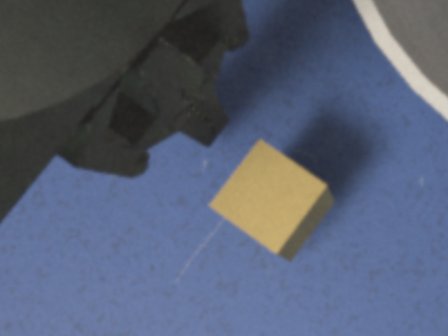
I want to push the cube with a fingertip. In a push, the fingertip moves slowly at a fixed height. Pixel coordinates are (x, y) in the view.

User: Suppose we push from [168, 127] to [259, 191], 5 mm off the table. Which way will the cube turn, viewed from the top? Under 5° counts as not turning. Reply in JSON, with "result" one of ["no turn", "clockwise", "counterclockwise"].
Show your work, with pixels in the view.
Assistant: In the view, it goes mostly right.
The center of mass is at [275, 203]. Projected to the push's height, it's at [279, 207].
The push's line passes through the center of mass.
Pushing right, through the center of mass, slides it with almost no turn.
Answer: {"result": "no turn"}
